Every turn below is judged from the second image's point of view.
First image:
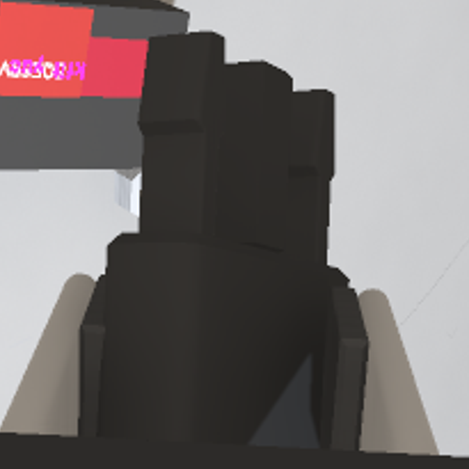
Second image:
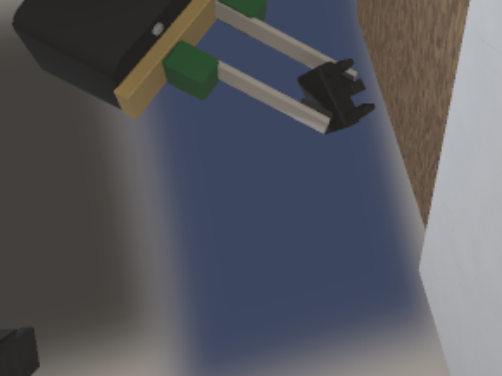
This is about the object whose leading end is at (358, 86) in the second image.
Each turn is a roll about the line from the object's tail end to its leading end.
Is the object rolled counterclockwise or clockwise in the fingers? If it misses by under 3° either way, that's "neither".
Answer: Clockwise
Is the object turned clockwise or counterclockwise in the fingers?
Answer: Clockwise
